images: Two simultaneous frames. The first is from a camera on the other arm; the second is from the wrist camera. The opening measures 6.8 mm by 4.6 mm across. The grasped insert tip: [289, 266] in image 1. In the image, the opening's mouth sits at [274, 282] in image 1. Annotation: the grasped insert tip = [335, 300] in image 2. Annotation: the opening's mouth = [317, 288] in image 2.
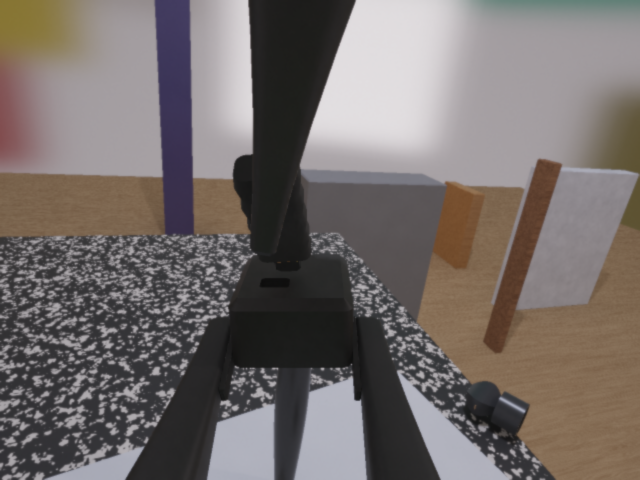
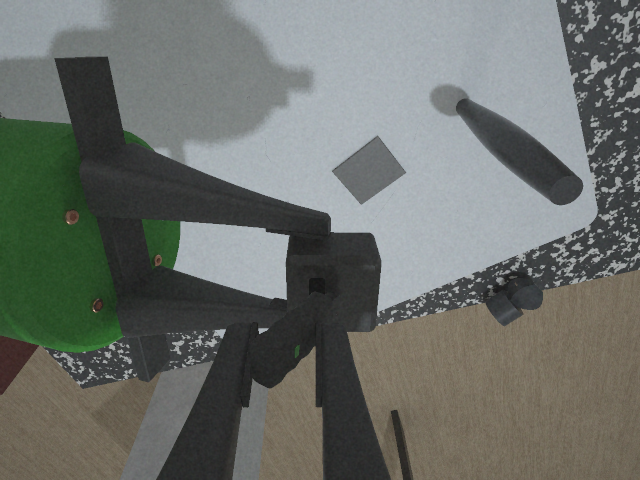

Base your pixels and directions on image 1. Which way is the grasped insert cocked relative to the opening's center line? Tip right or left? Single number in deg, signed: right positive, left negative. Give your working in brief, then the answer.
Tip at [289, 266]
10 mm back along its center line: [283, 242]
If it were straight, that would be at [288, 227]
The difference has a component of 5.4 px left
At about 4.42 px/mm, that's 5.4 / 4.42 = 1.2 mm
Its back end leans asin(1.2 / 10) = 7° that way, so its tip points right
So: +7

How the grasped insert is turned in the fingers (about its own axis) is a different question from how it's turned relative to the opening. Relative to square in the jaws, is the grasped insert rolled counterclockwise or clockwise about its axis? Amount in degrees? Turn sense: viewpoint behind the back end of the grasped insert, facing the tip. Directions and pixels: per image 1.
1 degree clockwise

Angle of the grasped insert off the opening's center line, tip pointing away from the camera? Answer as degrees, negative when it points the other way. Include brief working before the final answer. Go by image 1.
If it were straight, the grasped insert would be seen about 64° from end-on
It's seen about 33° from end-on
Its back end leans 64 - 33 = 31° toward the camera, so its tip points away from the camera
So: +31

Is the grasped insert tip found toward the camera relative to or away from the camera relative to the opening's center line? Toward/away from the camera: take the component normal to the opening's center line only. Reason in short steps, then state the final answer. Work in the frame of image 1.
Image 1: tip at [289, 266], opening at [274, 282]
Image 2: tip at [335, 300], opening at [317, 288]
Let g be the gap along the axis, d the offset away from image 1's camera, and s the offset to the right in image 1
s ≈ 3.6 mm
In image 1 it looks 3.7 mm out along the axis: 0.88 g + 0.47 d - 0.01 s = 3.7
In image 2 it looks 5.2 mm across the axis (right is positive): 1.0 d + 0.1 s = 5.2
Solving: g = 1.7 mm, d = 4.8 mm
So: away
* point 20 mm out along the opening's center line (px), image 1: [270, 199]
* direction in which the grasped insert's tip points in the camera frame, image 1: [0.07, 0.58, 0.81]
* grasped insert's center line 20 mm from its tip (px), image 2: [295, 335]
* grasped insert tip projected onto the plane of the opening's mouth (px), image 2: [335, 296]
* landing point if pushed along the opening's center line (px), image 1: [289, 272]
